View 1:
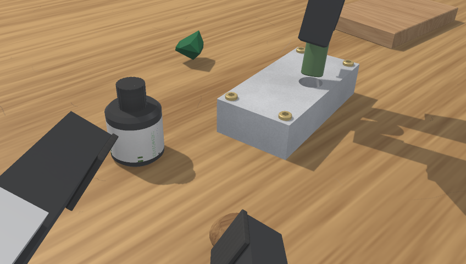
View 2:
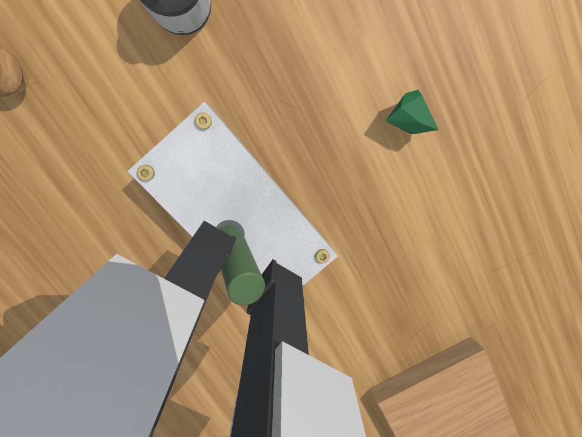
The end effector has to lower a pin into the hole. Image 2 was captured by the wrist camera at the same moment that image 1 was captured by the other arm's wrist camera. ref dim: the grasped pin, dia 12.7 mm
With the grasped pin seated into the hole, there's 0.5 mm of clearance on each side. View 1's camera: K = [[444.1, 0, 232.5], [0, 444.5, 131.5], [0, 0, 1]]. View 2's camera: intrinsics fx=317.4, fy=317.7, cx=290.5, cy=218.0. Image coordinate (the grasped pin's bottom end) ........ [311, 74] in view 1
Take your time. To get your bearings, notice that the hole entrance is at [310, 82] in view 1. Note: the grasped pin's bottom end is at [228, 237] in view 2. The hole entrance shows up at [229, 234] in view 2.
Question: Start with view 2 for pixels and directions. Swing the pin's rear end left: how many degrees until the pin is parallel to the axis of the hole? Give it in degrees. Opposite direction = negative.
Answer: 15.2
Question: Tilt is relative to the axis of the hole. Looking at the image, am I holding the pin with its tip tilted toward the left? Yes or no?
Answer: Yes
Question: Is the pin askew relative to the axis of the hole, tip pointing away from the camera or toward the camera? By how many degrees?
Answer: toward, 5.1 degrees
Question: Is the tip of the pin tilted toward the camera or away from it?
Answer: toward
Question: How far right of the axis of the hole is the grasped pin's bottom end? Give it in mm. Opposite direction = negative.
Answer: 0.1
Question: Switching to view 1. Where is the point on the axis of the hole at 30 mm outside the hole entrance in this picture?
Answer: [317, 32]
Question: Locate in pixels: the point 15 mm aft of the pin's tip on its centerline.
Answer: [316, 48]
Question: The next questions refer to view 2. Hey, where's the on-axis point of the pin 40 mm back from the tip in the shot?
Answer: [246, 287]
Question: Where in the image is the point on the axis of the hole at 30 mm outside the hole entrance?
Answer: [222, 256]
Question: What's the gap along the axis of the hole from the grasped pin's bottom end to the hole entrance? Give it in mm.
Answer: 4.7 mm
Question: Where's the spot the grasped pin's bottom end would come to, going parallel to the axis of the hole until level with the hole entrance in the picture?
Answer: [229, 234]
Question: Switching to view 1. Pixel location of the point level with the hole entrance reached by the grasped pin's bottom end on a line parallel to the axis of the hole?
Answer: [310, 82]
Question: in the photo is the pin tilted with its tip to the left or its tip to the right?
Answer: left
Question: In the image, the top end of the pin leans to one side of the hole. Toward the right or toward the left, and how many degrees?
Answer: Toward the right, 2.9°
